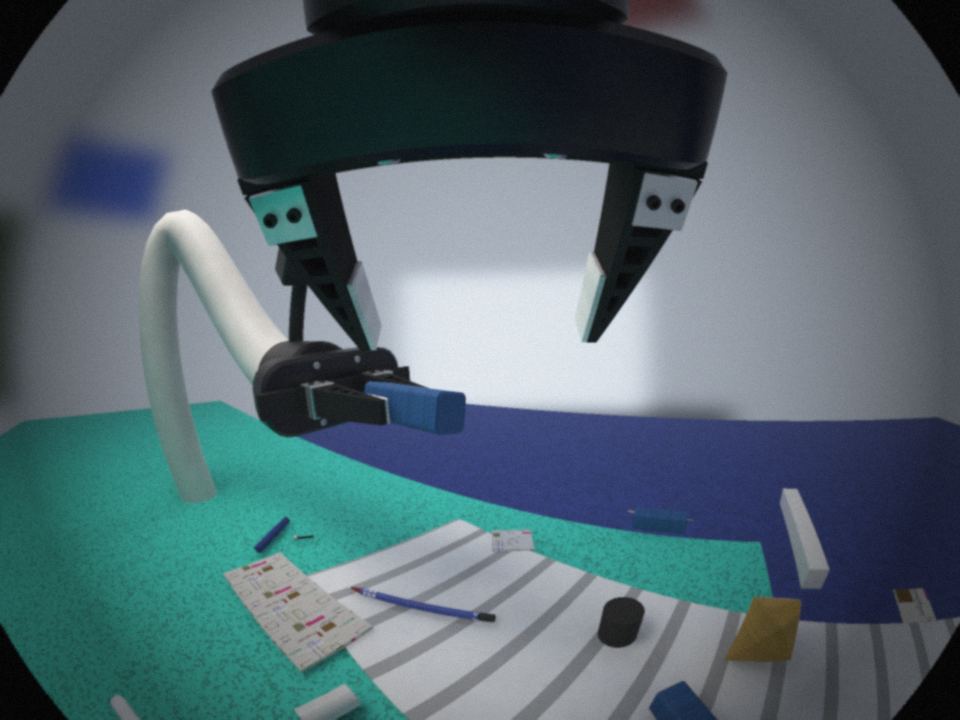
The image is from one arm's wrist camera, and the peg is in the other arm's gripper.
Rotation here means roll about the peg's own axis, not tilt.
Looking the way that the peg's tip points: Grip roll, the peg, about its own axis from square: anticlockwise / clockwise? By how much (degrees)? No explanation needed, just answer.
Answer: anticlockwise, 13°

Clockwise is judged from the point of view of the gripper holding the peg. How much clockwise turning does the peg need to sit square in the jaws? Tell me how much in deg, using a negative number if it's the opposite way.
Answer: 13

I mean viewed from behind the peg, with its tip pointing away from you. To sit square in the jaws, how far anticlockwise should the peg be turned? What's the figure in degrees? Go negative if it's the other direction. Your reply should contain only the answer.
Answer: -13

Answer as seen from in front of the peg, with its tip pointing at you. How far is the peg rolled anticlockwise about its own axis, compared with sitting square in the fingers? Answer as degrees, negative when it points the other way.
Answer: -13
